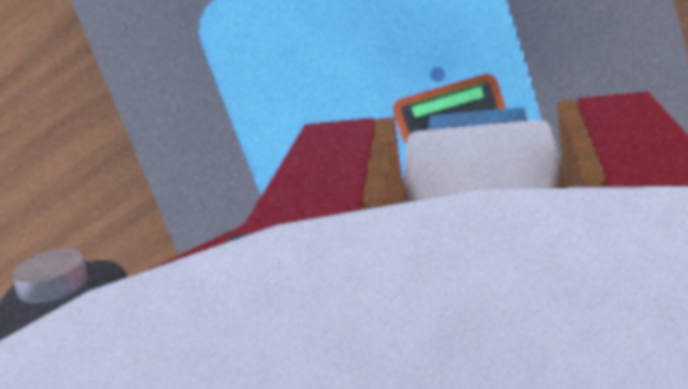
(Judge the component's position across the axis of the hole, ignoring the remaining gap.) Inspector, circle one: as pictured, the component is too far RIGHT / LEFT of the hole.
Right
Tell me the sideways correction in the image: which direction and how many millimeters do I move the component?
Left, 3.6 mm
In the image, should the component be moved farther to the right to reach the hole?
No
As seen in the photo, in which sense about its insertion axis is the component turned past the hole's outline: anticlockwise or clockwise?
clockwise
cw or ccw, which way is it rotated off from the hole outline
cw
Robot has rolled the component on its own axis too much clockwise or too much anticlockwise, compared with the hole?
clockwise
